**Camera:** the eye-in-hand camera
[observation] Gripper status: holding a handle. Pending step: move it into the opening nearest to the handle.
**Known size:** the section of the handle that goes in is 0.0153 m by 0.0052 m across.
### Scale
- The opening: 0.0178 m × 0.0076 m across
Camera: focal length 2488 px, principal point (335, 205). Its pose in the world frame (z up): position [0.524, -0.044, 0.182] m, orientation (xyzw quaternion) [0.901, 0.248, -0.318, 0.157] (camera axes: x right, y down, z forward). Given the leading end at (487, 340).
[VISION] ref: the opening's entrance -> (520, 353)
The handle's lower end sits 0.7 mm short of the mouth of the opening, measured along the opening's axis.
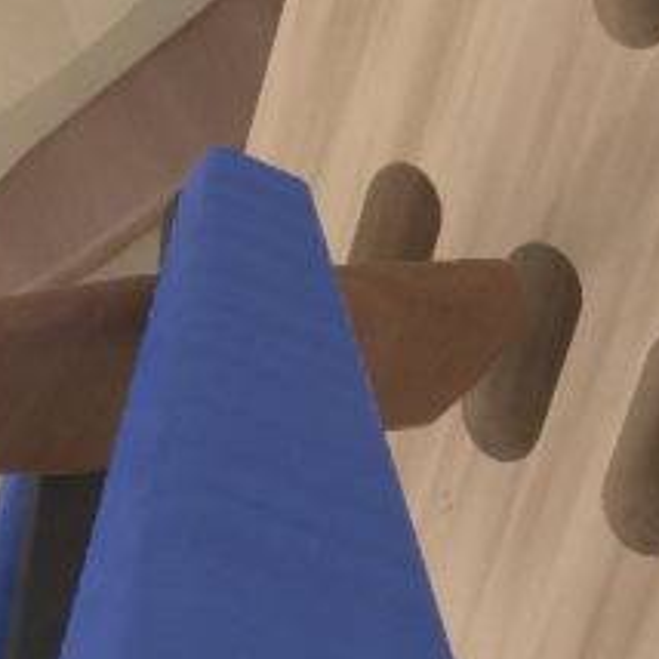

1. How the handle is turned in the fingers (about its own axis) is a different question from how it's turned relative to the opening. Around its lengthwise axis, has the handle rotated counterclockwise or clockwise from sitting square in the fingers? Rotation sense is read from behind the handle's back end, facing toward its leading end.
Counterclockwise

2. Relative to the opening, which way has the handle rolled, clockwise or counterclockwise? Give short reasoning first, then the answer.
Across its leading end, its midline runs from (474, 326) to (499, 355)
Matched to the opening, that would run from (471, 330) to (502, 350)
So it's rolled about 16° clockwise
Final answer: Clockwise

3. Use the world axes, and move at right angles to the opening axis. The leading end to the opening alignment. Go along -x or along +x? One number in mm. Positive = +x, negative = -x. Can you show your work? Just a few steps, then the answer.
Move down in the image ≈ 1.6 mm, along [0.74, -0.67, 0.00]
Move farther from the camera ≈ -2.1 mm, along [-0.67, -0.74, 0.00]
x: 1.6 × 0.74 + -2.1 × -0.67 = 2.6 mm
Final answer: +2.6

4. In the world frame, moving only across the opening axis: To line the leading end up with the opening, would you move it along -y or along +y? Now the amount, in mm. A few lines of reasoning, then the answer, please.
Move down in the image ≈ 1.6 mm, along [0.74, -0.67, 0.00]
Move farther from the camera ≈ -2.1 mm, along [-0.67, -0.74, 0.00]
y: 1.6 × -0.67 + -2.1 × -0.74 = 0.5 mm
Final answer: 0.5 mm +y

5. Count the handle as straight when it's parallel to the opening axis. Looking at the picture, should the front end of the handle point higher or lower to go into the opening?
higher

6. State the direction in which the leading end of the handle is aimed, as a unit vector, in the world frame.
[0.02, -0.12, -0.99]

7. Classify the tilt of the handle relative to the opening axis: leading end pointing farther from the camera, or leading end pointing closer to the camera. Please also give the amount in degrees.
4° farther

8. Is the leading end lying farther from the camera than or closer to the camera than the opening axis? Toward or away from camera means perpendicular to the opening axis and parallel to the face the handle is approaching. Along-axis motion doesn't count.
Farther

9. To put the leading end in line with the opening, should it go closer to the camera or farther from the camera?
Closer

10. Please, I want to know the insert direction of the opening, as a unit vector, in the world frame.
[0.00, 0.00, -1.00]

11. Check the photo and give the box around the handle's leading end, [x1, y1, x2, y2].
[448, 290, 526, 390]

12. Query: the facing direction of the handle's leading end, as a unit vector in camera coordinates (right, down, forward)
[0.62, -0.01, 0.79]

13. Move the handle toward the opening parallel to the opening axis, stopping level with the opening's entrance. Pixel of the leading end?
(492, 339)
